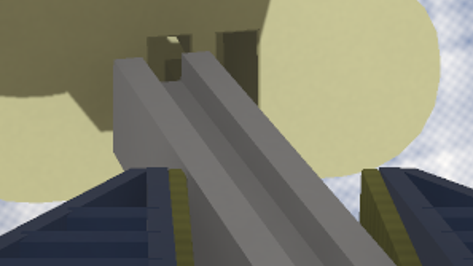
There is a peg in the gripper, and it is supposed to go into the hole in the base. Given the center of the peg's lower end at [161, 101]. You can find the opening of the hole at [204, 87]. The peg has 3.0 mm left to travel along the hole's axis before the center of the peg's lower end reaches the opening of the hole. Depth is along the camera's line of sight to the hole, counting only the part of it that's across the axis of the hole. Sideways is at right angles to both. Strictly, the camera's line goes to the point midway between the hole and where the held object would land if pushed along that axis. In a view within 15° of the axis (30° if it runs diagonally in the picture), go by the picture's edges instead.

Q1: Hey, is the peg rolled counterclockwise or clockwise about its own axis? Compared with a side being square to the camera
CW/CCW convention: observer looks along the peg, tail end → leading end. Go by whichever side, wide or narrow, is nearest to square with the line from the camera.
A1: Clockwise
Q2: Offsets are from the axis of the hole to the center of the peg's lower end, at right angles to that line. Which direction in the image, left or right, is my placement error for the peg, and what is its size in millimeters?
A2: Left, 4.7 mm
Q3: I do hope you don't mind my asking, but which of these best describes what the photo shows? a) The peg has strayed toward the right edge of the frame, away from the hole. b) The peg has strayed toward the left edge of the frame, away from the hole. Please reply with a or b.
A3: b
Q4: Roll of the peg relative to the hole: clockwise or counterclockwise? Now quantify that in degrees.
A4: Clockwise, 1.7°
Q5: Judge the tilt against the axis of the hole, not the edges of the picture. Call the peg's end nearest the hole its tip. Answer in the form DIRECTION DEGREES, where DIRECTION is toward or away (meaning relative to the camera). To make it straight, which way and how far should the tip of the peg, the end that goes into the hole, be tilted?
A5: away 6.5
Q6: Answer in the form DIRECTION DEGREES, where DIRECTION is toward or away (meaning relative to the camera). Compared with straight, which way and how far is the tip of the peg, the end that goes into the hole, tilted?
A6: toward 6.5
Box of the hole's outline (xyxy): [149, 32, 258, 141]
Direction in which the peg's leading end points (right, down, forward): [-0.26, -0.30, 0.92]
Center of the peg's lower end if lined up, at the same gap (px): [210, 97]
